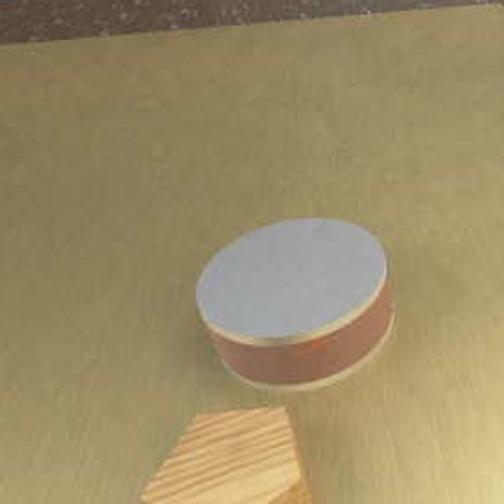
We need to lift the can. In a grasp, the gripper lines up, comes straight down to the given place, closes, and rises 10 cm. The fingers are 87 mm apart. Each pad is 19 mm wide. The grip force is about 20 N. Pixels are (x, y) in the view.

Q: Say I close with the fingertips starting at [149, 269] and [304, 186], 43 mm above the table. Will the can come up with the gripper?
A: No.
